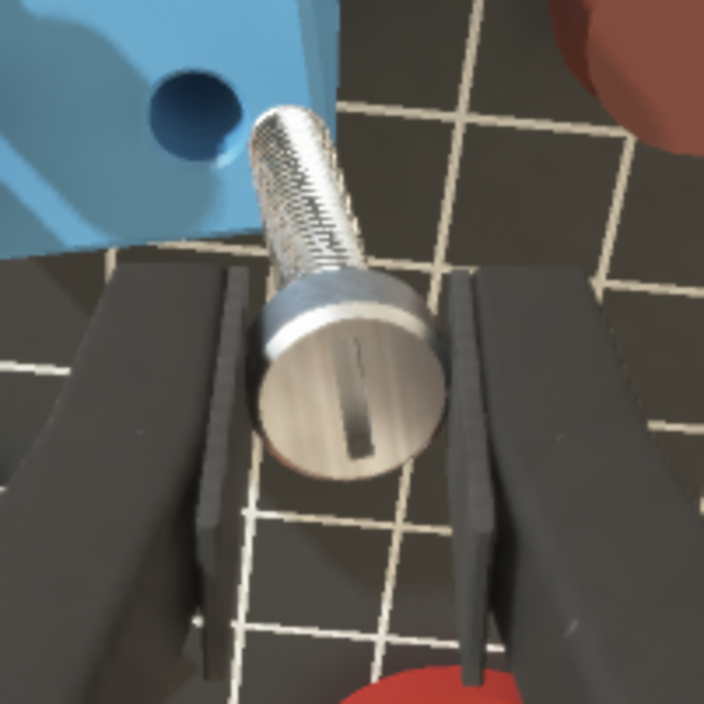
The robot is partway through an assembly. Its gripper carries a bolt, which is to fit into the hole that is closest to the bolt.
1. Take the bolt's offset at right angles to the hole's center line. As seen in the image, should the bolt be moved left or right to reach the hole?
Left
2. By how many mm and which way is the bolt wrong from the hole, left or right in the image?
9.1 mm right
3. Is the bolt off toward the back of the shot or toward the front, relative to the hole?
Toward the front
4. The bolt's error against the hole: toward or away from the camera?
Toward
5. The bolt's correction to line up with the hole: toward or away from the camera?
Away
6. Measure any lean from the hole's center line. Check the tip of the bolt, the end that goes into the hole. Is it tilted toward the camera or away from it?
Away from it
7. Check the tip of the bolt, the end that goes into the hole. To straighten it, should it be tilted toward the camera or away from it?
Toward the camera
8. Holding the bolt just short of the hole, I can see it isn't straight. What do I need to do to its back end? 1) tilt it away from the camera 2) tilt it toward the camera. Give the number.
1
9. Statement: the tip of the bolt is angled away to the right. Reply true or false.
false
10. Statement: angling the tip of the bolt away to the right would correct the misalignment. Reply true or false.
true
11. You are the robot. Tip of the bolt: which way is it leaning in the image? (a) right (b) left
b
